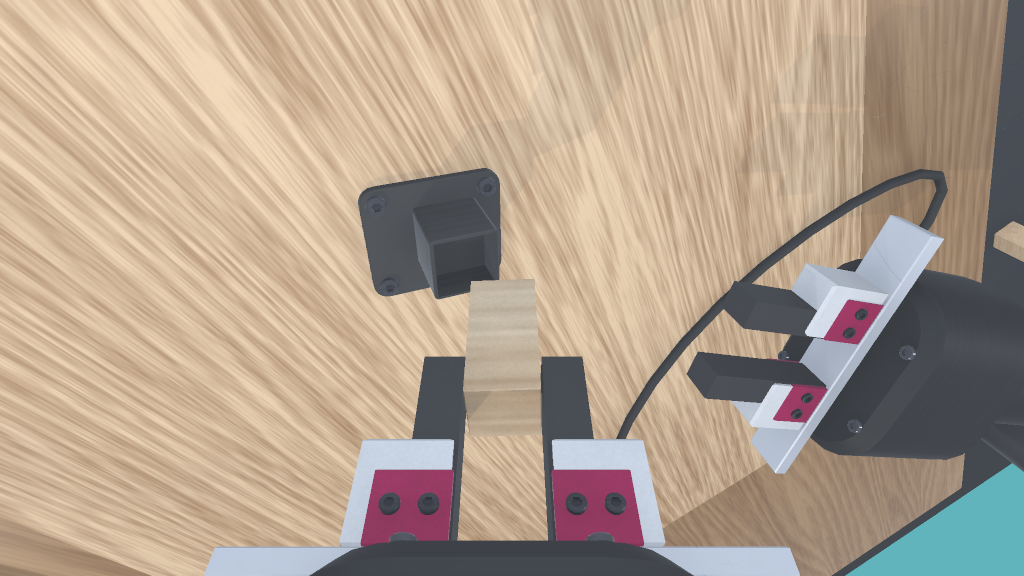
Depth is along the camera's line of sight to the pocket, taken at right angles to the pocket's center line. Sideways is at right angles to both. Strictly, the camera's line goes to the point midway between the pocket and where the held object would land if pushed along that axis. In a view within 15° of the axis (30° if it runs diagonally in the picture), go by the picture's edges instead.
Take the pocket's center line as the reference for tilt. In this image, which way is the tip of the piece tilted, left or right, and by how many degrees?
Right, 20.3 degrees

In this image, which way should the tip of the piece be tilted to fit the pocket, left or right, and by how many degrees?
Left, 20.3 degrees

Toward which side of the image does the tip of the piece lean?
Right

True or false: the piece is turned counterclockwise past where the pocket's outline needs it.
True

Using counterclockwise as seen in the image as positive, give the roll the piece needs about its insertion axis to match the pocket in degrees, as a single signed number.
-2.8

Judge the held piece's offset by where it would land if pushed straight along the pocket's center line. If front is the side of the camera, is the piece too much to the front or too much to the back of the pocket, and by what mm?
Too much to the back, 8 mm.

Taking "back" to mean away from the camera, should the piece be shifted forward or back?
forward

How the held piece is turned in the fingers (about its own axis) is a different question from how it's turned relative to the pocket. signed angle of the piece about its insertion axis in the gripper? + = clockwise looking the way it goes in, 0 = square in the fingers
-2.8°

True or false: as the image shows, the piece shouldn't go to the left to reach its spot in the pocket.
False
